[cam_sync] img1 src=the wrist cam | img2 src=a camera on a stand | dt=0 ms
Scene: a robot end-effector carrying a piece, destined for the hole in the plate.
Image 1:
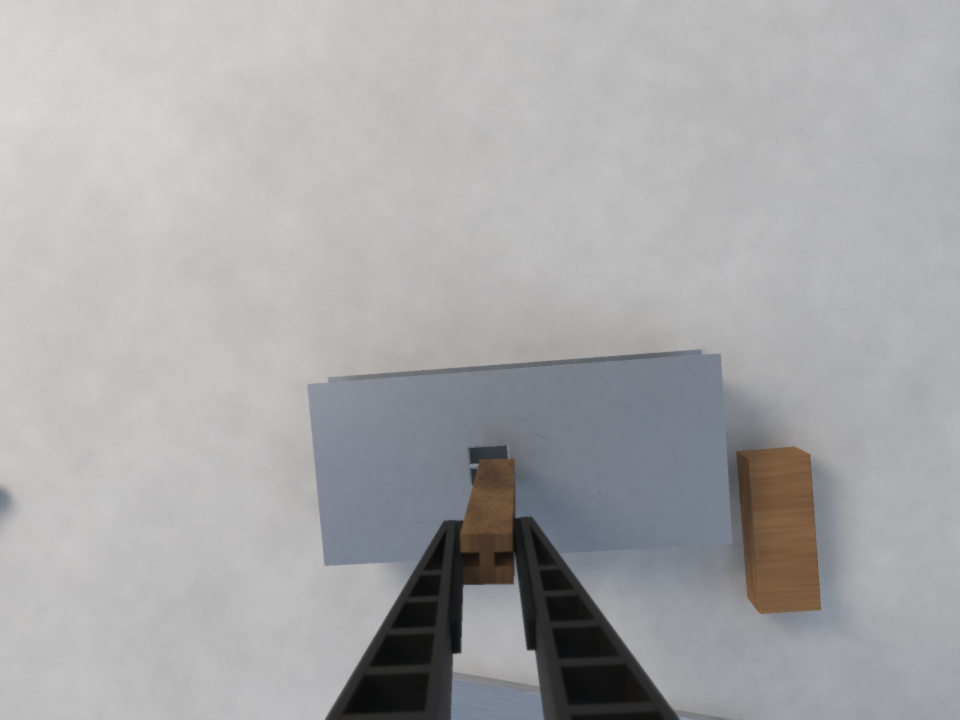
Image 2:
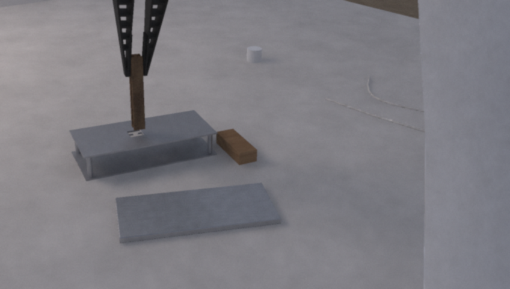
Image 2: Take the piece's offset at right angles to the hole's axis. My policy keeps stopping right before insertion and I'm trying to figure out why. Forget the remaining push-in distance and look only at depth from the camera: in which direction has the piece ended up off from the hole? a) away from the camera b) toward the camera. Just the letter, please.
b
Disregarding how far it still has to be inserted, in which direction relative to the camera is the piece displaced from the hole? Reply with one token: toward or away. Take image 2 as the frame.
toward
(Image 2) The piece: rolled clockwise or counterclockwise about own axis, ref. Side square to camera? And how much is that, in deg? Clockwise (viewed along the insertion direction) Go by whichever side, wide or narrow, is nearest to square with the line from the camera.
Hard to tell from this view: probably between 3° clockwise and 38° counterclockwise. I'd look again from closer, or from another side.
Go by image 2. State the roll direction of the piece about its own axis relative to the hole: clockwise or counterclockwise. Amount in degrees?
Clockwise, 2°
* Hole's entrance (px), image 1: (489, 466)
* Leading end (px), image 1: (497, 476)
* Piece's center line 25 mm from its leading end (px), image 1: (495, 497)
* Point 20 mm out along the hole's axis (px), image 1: (485, 481)
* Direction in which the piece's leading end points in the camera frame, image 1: [0.06, -0.06, 1.00]
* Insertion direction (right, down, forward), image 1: [0.07, -0.06, 1.00]
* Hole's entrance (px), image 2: (135, 133)
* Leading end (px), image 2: (138, 127)
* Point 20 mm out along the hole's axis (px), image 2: (134, 114)
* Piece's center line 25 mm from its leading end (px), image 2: (137, 104)
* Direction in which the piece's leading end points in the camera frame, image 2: [-0.05, 0.89, 0.45]
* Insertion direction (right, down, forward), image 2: [-0.04, 0.89, 0.45]
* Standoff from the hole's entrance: 6.5 mm
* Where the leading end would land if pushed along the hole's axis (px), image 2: (138, 133)
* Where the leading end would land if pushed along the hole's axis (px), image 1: (498, 471)
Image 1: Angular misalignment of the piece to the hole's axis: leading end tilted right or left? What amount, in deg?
0°
